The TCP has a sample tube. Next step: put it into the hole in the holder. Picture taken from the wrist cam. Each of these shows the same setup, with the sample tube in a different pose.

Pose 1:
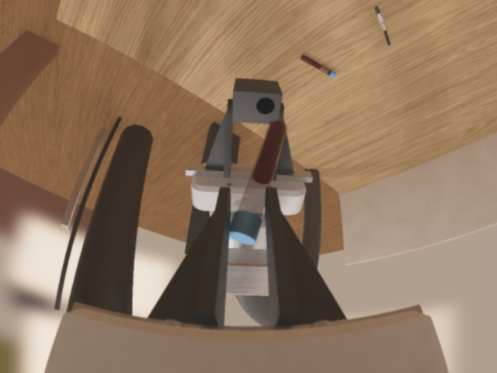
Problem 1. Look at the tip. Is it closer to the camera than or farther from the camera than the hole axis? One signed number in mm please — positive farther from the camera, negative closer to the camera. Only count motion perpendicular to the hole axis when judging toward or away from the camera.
2

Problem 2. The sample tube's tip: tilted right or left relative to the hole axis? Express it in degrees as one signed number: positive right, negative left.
20

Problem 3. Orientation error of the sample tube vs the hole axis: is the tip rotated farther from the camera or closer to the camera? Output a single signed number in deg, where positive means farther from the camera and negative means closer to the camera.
-14

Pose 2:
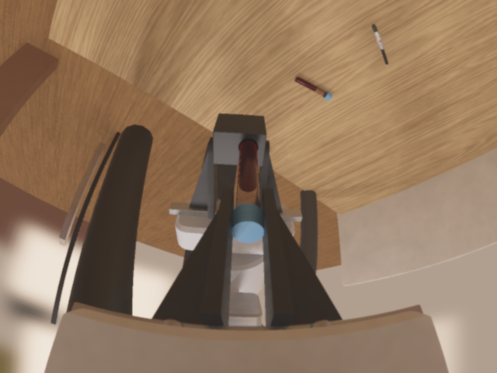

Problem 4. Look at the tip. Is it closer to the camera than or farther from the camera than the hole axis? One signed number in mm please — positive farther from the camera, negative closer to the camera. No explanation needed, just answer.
0

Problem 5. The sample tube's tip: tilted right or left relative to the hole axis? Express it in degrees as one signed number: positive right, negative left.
0

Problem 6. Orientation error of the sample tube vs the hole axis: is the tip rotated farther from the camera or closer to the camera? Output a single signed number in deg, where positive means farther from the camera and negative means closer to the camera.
0

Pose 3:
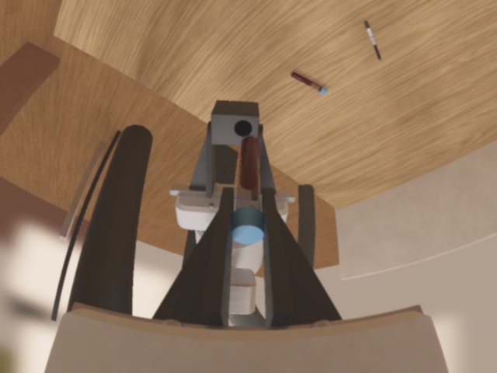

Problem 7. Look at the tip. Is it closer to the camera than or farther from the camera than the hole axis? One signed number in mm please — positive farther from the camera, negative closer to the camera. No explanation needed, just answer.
-1

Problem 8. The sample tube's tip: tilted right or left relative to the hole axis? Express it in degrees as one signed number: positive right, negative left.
1

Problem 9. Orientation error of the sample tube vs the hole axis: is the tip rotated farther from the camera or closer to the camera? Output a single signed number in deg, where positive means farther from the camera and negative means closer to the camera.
-5

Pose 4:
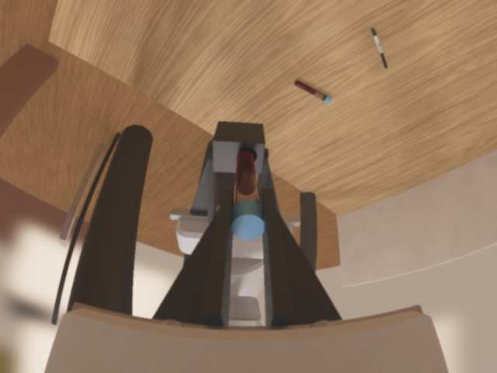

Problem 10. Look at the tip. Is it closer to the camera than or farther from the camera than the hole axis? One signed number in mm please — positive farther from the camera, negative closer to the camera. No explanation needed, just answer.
1

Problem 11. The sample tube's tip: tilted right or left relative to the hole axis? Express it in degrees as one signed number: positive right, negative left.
-2

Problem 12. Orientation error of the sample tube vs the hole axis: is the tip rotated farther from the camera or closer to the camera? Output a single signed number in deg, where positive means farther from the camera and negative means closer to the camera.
8

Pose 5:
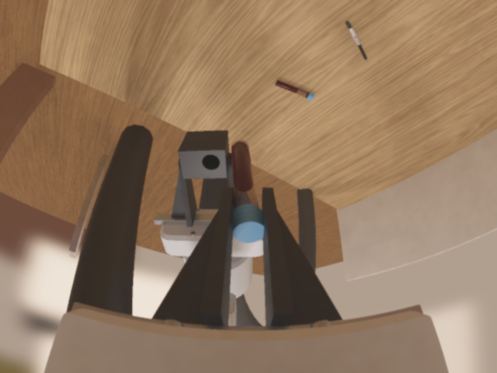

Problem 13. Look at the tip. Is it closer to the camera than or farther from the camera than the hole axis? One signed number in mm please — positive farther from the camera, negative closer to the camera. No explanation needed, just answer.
-20

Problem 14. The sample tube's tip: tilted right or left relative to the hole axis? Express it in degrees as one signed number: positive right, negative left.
-4

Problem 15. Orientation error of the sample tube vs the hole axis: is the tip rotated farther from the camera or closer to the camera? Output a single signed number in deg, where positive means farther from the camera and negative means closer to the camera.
0
